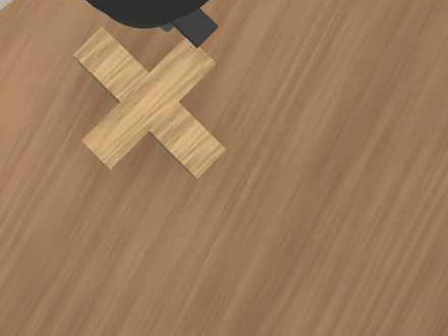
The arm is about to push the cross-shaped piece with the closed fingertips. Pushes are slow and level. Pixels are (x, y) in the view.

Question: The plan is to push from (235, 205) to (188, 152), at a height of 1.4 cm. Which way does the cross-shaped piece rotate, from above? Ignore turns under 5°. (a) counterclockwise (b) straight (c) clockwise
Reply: b
